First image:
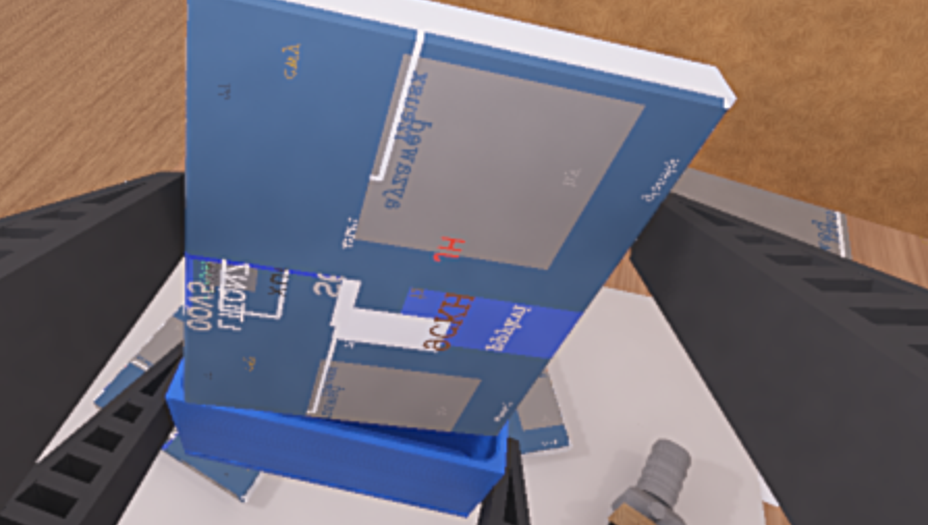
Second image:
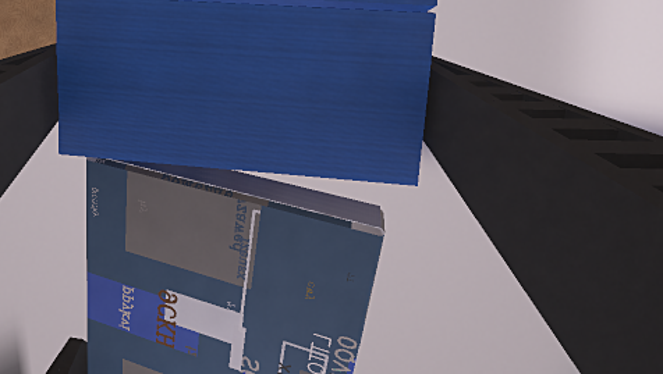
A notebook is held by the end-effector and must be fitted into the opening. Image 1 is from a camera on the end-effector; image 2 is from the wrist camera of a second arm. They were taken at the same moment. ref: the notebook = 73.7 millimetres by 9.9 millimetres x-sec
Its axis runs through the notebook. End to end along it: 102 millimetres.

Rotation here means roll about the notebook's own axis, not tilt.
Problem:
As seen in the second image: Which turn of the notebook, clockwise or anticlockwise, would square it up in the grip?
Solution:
Anticlockwise
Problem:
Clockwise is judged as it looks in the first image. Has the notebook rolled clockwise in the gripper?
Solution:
No
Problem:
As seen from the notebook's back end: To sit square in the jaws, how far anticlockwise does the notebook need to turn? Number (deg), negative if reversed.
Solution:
-2
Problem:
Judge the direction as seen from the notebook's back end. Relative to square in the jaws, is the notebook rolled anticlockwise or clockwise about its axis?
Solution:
Anticlockwise
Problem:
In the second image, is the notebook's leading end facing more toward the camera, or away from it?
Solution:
Toward
